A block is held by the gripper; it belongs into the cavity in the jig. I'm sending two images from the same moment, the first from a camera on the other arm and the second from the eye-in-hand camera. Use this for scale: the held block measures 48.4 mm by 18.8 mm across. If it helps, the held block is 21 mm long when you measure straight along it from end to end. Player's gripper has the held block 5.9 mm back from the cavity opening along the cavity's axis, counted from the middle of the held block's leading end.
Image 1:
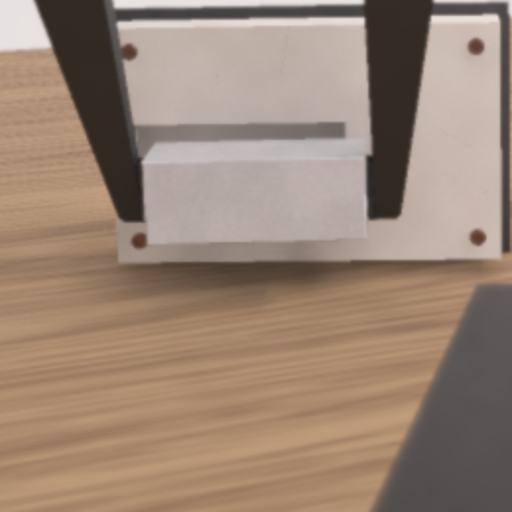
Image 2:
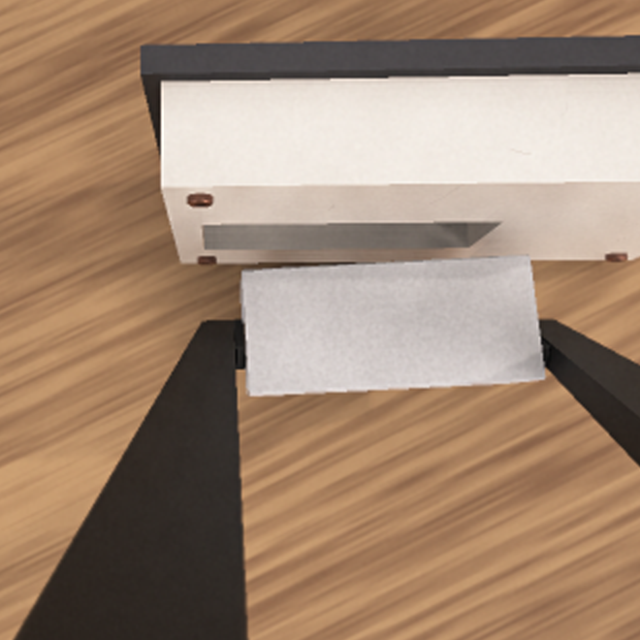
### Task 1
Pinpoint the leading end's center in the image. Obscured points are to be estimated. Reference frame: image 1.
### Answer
[262, 179]

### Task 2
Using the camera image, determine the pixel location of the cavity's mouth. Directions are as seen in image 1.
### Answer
[240, 166]

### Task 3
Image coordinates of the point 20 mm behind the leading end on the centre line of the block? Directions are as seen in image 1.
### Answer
[255, 200]

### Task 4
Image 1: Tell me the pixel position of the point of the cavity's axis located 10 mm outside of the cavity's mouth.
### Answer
[234, 175]

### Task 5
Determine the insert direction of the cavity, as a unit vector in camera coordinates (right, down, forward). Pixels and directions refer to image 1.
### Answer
[0.04, -0.19, 0.98]

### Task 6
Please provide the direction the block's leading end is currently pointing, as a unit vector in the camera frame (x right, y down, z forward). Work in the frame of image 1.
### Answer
[-0.01, -0.21, 0.98]

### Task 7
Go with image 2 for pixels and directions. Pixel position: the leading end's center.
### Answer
[375, 271]

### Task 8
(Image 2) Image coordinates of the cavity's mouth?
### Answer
[342, 237]

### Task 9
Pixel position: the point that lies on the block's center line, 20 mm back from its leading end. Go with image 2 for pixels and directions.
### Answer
[385, 383]

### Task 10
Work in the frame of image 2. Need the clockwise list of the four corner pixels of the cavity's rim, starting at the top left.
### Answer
[201, 224], [503, 221], [468, 248], [204, 250]

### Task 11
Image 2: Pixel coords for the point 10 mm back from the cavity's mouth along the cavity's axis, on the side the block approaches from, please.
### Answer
[344, 292]

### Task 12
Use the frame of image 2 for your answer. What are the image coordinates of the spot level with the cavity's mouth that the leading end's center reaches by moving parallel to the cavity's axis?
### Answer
[373, 239]

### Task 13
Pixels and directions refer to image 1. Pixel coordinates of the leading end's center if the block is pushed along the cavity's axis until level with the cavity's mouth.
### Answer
[265, 174]

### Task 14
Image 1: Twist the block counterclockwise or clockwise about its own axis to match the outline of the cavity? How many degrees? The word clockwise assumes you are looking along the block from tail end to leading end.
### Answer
0 degrees

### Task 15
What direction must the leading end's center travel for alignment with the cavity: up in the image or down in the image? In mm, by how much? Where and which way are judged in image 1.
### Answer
Up, 2 mm

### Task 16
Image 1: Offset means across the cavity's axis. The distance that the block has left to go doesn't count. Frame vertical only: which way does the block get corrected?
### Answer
Toward the top

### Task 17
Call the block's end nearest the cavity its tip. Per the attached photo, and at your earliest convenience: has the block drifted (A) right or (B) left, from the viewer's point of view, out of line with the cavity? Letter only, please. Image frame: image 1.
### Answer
A

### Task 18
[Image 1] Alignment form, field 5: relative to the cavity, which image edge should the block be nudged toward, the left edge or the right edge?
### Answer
Left edge

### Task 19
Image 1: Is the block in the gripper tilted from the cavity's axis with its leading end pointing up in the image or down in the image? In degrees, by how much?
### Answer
Up, 1 degree

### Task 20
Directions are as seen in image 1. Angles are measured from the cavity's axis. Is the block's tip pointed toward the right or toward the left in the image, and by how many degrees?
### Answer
Toward the left, 3°

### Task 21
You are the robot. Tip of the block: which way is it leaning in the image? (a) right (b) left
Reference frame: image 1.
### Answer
b

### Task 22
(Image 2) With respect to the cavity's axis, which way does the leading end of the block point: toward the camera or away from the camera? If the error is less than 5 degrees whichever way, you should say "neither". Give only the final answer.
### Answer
neither

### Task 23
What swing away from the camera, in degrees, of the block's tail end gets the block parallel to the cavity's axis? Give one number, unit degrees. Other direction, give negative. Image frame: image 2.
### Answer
-2
